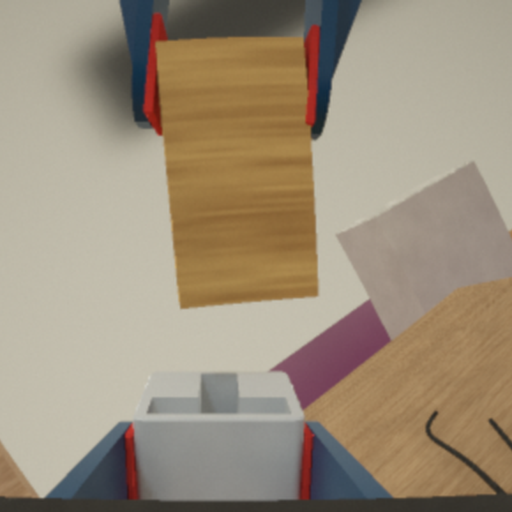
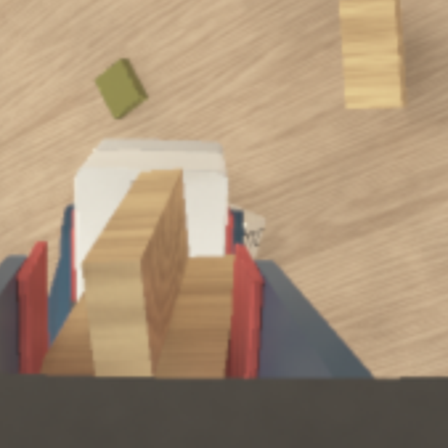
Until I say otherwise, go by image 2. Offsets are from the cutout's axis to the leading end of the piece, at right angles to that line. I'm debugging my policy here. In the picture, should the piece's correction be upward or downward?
Downward

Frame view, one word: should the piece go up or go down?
down

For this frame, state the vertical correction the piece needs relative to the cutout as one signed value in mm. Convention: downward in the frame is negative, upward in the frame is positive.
-7 mm

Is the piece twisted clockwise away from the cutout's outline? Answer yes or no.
No

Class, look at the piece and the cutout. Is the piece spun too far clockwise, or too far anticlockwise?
anticlockwise

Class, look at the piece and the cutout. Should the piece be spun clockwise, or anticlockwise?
clockwise

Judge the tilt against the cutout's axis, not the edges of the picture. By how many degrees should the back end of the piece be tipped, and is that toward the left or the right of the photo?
4.5°, toward the right.

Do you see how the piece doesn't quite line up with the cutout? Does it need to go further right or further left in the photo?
It needs to go further left.

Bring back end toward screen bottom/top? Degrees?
Toward screen top, 3.0°

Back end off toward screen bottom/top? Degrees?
Toward screen bottom, 3.0°
